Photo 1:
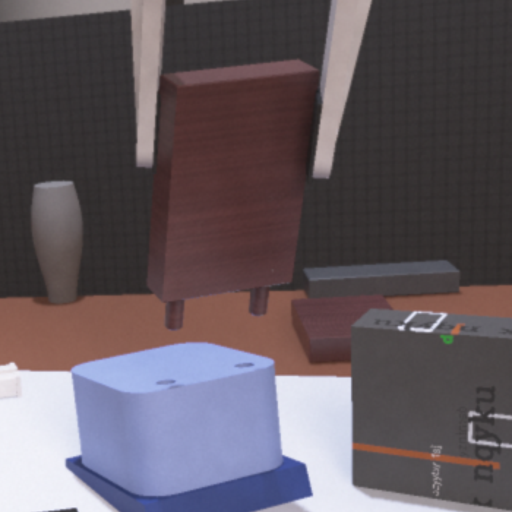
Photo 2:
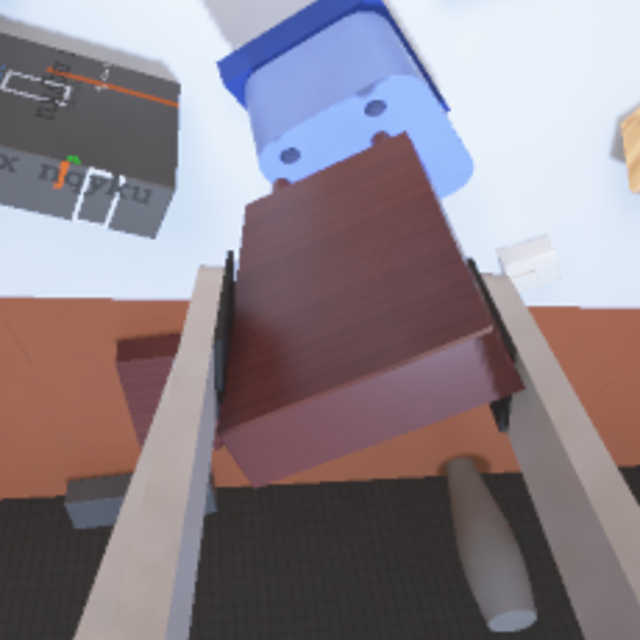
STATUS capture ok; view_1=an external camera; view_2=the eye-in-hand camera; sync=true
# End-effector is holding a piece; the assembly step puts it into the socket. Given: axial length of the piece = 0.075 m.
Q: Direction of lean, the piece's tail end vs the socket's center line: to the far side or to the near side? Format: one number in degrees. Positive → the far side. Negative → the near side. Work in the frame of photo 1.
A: -19.2

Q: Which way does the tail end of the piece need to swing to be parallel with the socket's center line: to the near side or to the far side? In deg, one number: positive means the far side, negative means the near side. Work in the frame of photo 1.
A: 19.2

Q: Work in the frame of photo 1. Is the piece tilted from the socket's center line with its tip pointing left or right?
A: left

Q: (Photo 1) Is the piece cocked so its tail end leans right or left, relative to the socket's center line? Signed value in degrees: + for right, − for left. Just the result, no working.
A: 9.5

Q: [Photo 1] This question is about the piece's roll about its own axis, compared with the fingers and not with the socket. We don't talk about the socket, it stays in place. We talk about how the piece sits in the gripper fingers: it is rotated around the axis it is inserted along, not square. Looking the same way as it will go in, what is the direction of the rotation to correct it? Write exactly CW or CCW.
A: CW

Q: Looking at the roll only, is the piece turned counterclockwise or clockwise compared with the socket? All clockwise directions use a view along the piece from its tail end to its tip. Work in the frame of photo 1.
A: clockwise

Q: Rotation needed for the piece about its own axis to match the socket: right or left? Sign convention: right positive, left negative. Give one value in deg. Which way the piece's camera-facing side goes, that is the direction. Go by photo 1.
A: 4.7

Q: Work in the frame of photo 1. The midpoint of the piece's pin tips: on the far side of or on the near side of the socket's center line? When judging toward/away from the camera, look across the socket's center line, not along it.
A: near side

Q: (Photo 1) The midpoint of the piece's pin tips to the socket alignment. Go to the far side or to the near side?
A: far side
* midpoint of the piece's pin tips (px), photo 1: (215, 319)
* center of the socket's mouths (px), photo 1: (205, 373)
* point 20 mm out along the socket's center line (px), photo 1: (199, 309)
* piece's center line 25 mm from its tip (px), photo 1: (223, 243)
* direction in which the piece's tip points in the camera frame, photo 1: [0.02, 0.87, 0.50]
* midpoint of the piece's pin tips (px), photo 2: (331, 163)
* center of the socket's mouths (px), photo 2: (332, 132)
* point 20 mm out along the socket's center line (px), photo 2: (351, 186)
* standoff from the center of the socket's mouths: 17.5 mm
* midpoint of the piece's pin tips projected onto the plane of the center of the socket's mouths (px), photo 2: (315, 117)
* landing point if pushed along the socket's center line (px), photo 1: (221, 377)

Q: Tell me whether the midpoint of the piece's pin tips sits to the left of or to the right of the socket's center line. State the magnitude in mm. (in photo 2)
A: 2.9 mm left

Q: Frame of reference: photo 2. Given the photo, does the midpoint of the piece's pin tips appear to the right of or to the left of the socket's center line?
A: left

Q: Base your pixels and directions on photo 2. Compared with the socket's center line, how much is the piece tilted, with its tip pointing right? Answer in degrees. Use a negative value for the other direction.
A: 4.5

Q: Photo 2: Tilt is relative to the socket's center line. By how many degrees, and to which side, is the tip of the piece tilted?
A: 4.5° to the right
